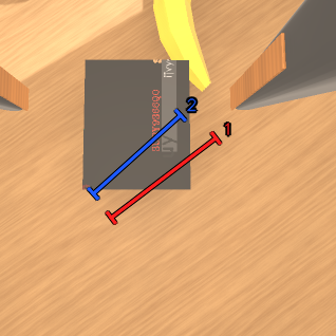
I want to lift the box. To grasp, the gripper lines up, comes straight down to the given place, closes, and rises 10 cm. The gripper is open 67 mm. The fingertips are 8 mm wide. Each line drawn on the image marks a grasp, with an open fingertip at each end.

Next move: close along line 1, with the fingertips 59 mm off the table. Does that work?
No.
